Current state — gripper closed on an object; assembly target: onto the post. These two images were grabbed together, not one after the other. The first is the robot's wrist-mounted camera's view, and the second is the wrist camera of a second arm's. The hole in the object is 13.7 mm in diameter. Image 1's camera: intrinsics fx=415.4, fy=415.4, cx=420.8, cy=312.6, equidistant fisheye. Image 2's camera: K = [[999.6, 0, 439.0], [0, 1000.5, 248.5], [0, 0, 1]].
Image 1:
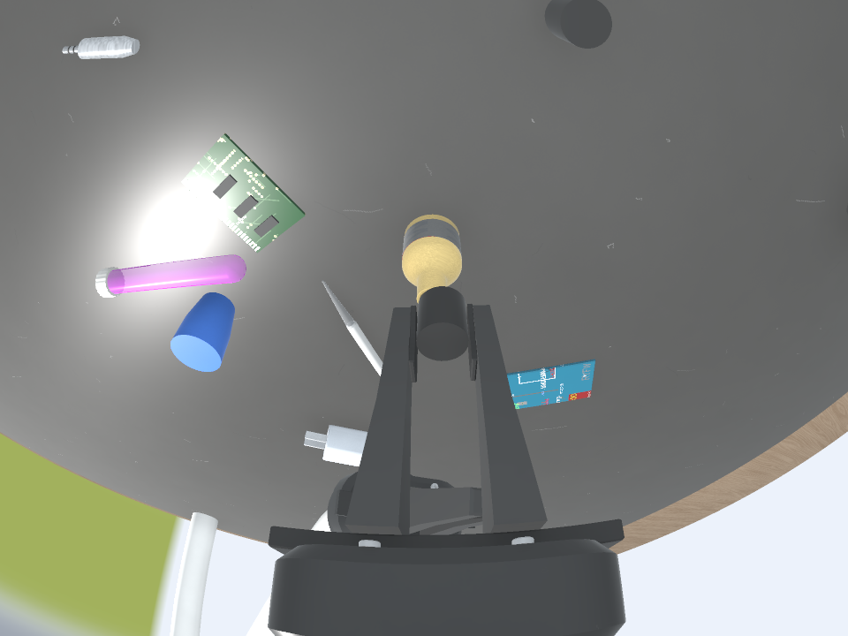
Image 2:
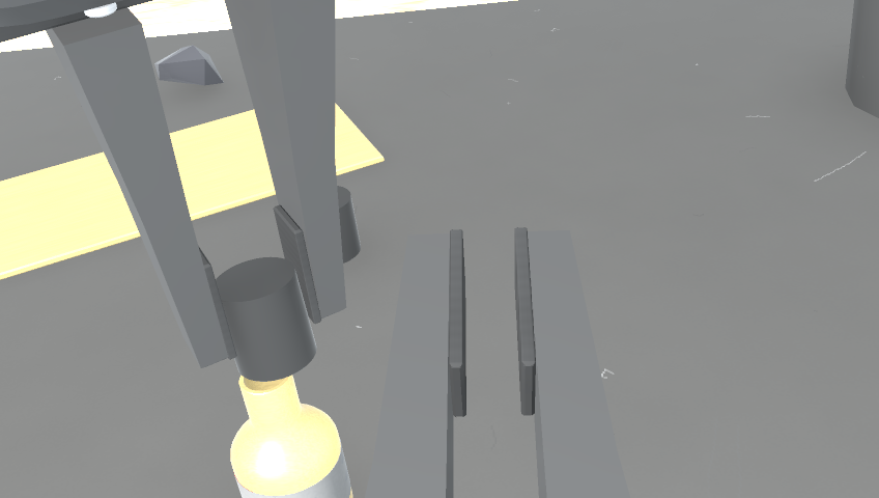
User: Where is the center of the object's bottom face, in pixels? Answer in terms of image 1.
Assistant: (442, 305)
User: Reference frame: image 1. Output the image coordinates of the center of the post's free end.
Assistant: (432, 299)
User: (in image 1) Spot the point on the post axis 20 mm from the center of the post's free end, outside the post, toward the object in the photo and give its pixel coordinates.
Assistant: (432, 337)
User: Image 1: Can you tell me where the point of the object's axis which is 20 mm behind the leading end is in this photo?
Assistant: (442, 340)
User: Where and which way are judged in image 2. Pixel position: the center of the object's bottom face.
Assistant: (277, 357)
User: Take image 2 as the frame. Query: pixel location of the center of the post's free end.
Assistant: (265, 376)
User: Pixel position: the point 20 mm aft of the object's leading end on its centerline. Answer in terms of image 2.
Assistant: (254, 283)
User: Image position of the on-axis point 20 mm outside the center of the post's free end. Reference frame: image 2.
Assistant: (245, 306)
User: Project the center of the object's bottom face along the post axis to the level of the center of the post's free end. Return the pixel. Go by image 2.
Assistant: (280, 368)
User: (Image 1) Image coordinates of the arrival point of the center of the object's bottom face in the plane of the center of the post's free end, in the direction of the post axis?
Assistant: (441, 299)
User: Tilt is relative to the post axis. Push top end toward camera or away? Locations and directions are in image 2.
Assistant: toward
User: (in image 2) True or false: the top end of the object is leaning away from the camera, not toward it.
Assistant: True
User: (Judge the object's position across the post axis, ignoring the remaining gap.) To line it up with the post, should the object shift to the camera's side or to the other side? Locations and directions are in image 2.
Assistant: the camera's side
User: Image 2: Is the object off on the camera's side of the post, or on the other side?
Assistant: the other side
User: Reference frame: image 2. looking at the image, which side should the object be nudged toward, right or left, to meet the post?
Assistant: left
